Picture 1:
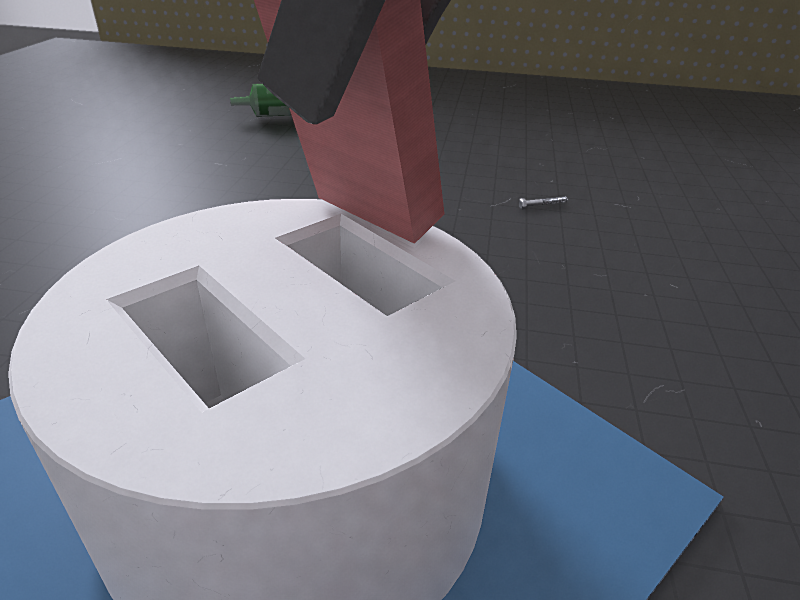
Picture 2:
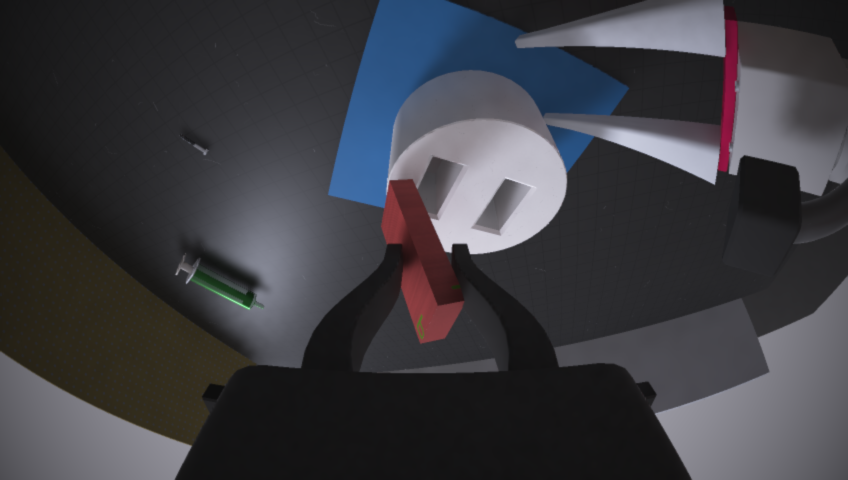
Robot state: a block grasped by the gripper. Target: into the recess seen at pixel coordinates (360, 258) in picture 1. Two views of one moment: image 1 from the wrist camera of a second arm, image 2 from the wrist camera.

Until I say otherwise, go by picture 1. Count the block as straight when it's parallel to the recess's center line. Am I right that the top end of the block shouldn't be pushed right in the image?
No

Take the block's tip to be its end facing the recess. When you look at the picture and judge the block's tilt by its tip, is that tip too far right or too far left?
The tip is too far right.

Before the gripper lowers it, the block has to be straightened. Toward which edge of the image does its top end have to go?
Right

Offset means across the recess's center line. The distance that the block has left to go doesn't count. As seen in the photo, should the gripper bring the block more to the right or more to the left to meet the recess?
It should bring it more to the left.

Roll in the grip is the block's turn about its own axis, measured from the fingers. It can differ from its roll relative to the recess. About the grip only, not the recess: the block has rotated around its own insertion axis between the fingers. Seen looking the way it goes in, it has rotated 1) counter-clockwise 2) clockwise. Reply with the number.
2

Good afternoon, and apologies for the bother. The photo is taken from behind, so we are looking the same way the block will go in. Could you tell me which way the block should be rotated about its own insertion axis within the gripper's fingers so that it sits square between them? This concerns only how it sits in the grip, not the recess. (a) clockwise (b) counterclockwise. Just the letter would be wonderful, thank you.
b

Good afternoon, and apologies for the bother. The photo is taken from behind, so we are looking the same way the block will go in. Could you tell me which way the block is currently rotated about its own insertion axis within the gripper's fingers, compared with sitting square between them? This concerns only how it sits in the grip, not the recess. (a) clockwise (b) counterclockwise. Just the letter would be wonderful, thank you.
a

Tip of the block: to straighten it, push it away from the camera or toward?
Toward

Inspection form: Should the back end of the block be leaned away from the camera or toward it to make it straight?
The back end should be leaned 14° away from the camera.

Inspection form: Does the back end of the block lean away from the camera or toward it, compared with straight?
The back end leans 14° toward the camera.

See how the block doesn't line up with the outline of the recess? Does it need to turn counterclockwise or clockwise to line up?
clockwise

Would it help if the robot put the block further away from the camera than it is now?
No

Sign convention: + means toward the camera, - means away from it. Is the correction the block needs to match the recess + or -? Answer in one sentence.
The correction is +.

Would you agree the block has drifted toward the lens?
No
